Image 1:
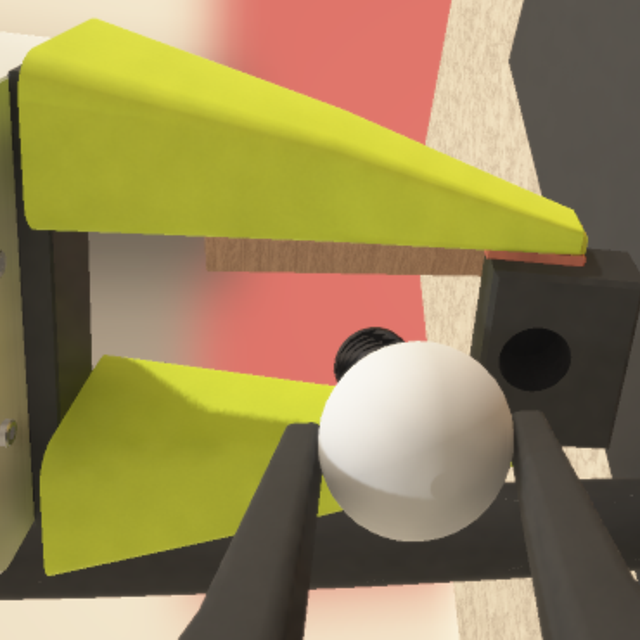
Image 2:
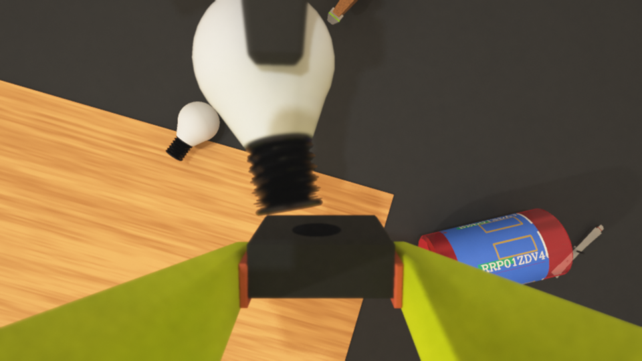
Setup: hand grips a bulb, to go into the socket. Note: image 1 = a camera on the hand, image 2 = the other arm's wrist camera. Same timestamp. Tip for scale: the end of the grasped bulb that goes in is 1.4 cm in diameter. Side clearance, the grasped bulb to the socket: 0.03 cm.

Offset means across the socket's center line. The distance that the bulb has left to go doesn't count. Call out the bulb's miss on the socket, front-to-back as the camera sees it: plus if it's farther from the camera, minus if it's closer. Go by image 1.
-12 mm
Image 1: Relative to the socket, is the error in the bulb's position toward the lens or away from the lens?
Toward the lens
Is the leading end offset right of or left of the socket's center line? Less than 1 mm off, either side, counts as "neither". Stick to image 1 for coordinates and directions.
Left
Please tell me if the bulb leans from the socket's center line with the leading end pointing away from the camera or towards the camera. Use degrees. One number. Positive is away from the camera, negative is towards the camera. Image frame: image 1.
7
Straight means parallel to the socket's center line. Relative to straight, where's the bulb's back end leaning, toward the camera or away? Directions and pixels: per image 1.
It's leaning toward the camera.
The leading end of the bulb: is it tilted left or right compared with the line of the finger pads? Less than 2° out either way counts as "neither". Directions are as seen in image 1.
Left
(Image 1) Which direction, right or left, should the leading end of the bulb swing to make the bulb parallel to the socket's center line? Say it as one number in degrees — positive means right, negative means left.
15
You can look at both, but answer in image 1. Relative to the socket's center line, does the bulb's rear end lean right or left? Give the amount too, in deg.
15° right
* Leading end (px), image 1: (371, 361)
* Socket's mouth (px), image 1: (535, 360)
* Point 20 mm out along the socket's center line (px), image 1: (550, 417)
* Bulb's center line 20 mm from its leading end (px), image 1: (398, 407)
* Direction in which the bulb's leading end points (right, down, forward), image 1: [-0.36, -0.23, 0.91]
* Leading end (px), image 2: (289, 210)
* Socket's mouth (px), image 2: (316, 229)
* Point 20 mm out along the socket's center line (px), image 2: (316, 162)
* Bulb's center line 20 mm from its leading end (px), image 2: (274, 113)
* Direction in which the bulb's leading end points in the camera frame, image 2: [0.17, 0.98, -0.10]
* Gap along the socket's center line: 13 mm
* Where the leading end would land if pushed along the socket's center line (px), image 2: (290, 273)
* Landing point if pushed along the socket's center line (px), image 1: (373, 326)
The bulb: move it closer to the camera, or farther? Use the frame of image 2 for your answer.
Farther
